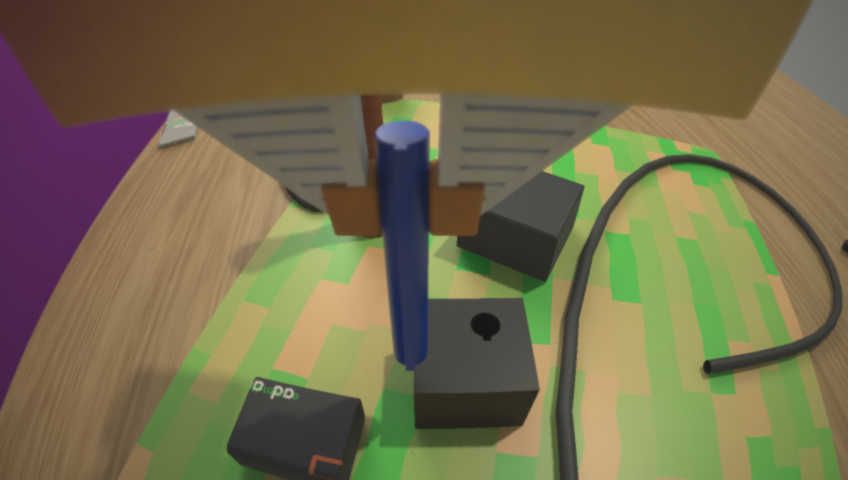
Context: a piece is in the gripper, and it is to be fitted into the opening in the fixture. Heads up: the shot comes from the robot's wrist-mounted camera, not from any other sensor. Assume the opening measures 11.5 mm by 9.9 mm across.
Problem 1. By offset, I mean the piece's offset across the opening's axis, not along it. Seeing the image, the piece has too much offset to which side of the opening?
The left
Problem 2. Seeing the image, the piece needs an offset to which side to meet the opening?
The right
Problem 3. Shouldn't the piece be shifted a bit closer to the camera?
No
